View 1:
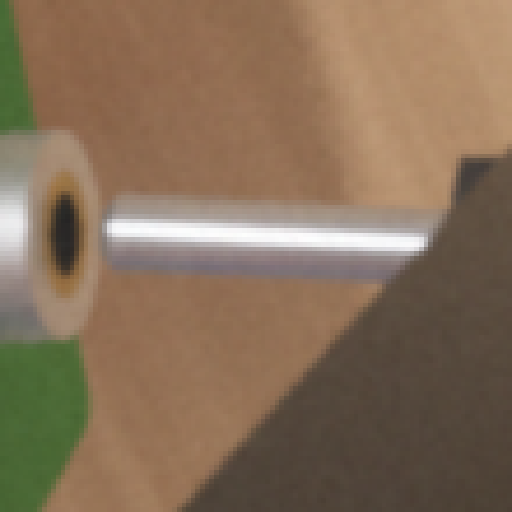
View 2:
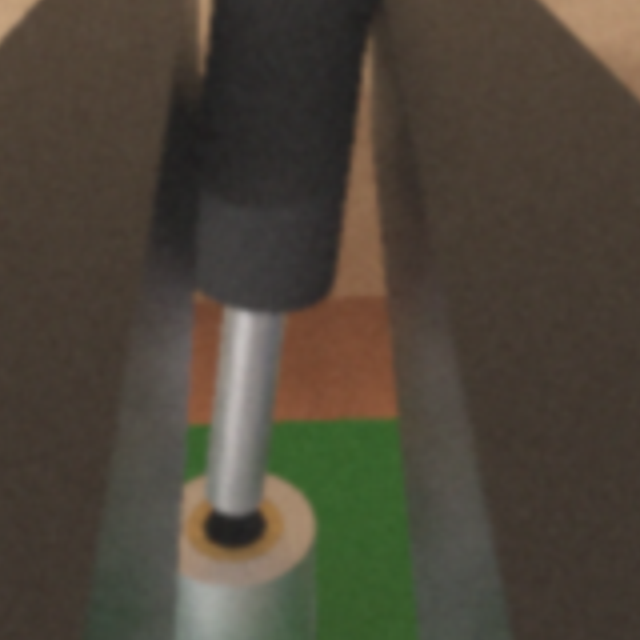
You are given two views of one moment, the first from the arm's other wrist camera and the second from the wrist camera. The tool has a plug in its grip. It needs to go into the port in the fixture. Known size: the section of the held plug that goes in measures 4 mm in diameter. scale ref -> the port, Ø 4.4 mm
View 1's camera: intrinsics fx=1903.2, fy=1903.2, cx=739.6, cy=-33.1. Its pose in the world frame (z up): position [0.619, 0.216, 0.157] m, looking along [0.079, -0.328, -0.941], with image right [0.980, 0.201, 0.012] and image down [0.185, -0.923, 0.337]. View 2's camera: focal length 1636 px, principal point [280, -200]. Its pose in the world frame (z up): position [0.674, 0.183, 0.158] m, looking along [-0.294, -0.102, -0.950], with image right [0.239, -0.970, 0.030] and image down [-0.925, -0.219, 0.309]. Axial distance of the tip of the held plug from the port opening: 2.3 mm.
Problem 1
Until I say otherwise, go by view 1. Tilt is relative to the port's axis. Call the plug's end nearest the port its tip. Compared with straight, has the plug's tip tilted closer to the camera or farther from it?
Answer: Closer to the camera.
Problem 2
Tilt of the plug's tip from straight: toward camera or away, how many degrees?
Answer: Toward, 3.5°
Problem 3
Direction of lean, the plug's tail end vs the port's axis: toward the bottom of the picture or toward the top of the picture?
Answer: Down
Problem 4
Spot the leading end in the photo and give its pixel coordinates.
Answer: [107, 231]
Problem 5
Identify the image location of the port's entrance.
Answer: [64, 234]
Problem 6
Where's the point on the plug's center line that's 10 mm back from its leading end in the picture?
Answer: [302, 241]
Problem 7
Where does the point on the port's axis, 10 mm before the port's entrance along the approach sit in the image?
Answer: [257, 223]
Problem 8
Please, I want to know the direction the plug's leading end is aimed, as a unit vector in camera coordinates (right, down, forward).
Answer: [-1.00, -0.06, -0.04]
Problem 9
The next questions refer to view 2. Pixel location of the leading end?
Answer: [233, 499]
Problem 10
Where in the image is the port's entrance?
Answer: [234, 526]
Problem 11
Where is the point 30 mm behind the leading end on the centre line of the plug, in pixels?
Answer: [280, 100]
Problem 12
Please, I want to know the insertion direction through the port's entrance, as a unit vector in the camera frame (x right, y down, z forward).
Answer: [0.02, 0.95, 0.31]
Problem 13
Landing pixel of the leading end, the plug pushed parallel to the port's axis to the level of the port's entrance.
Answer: [234, 526]
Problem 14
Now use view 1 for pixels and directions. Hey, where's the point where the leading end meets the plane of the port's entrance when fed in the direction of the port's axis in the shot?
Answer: [64, 234]
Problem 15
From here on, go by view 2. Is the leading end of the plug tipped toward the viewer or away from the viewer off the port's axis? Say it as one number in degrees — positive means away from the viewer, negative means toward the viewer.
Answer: -0.2
